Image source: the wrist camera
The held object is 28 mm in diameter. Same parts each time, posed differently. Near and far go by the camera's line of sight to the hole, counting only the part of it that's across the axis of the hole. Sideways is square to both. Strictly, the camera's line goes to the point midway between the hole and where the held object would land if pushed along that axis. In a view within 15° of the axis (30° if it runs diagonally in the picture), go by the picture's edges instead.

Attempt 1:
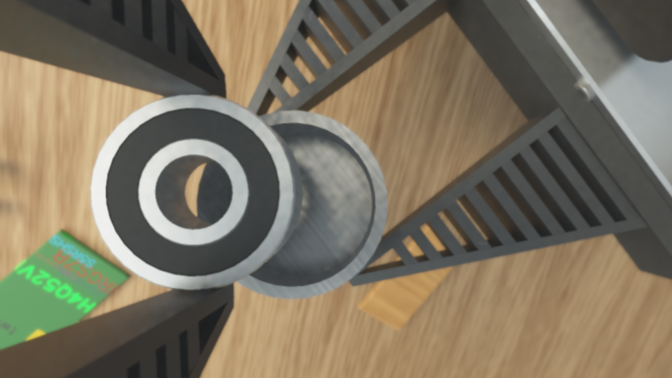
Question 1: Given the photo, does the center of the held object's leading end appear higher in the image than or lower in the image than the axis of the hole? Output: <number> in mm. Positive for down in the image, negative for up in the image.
-2.0
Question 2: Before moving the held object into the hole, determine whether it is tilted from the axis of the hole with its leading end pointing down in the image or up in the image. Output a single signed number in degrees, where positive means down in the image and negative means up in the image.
-1

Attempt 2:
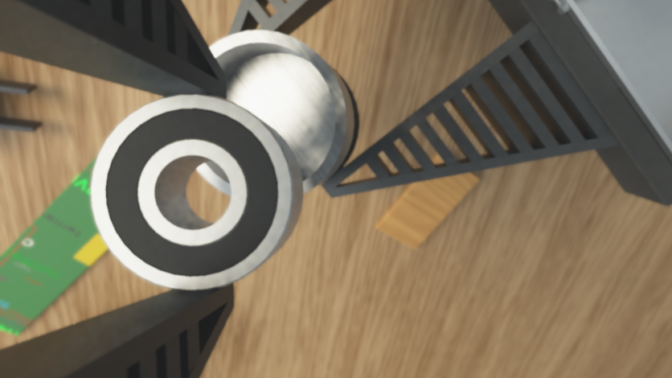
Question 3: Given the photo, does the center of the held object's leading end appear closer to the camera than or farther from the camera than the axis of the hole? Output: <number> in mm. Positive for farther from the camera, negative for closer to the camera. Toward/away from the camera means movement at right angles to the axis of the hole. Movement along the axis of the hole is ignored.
4.4
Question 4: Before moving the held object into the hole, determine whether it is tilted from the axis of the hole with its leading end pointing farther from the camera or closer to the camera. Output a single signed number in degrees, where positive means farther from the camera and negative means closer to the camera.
7

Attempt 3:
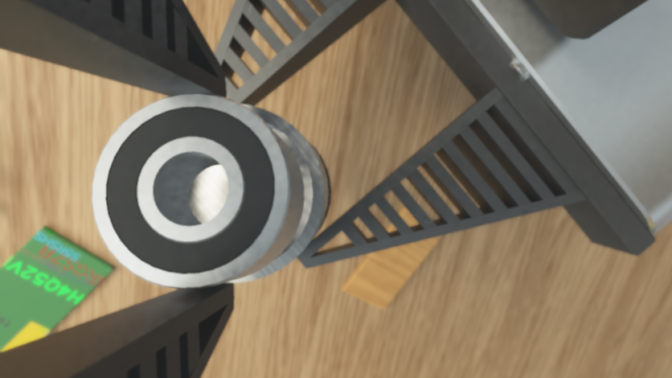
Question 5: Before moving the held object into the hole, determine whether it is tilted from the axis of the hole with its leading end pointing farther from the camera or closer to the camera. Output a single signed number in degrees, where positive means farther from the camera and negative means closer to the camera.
-3

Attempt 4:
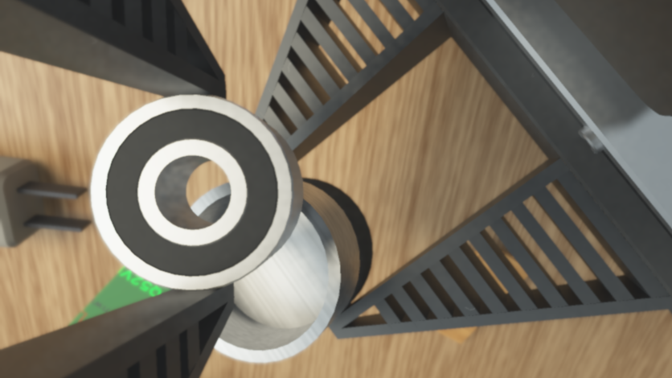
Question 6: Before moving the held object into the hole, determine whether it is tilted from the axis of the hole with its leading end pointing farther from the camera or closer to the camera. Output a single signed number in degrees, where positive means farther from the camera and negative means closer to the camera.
16

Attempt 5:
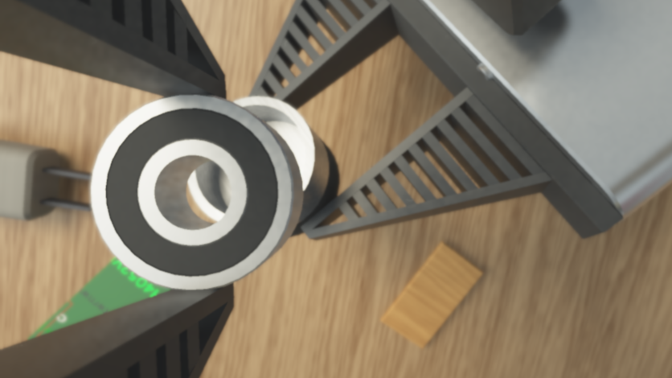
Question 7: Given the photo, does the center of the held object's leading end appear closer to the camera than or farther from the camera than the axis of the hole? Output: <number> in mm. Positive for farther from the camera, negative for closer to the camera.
-16.5
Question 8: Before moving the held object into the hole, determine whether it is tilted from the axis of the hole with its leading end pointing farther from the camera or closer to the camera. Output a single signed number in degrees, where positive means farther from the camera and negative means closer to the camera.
17
